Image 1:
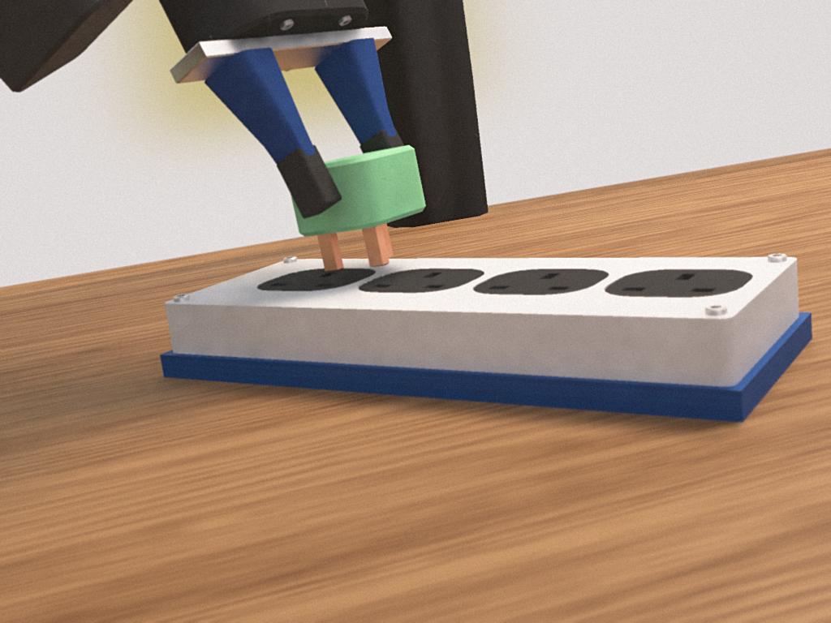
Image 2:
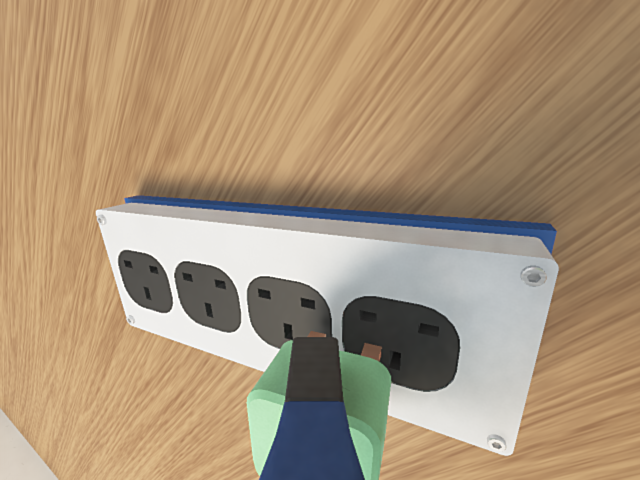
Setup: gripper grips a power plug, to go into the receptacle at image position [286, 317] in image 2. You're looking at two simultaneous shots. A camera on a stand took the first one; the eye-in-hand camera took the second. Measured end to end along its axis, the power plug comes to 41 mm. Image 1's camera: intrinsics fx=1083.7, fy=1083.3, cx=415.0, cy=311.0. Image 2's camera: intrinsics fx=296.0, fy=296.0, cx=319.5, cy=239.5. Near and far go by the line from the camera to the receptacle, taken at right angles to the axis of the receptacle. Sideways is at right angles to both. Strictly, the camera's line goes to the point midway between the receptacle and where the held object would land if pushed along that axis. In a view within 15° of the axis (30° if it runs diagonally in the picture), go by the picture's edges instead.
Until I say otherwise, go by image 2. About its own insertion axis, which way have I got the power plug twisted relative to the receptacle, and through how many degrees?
Clockwise, through 2 degrees.
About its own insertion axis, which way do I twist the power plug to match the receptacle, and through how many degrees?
Counterclockwise, through 2 degrees.
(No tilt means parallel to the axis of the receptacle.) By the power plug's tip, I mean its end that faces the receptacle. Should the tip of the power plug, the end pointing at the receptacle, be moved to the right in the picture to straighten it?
Yes
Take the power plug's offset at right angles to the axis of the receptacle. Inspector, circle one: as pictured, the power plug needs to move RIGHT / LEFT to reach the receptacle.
Left
